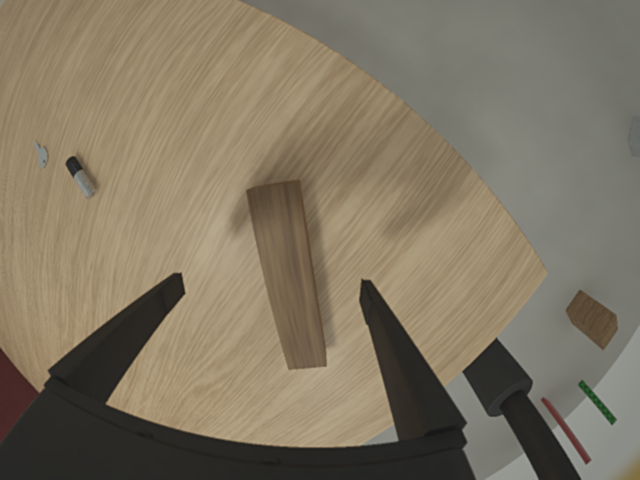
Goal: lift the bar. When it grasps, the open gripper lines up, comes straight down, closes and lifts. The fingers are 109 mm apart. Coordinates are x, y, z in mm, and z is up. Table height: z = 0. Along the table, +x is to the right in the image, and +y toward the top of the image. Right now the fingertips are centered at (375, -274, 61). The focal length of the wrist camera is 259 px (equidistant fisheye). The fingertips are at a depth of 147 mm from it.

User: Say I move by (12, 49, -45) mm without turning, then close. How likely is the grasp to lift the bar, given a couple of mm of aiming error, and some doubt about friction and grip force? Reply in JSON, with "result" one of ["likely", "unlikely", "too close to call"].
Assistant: {"result": "likely"}
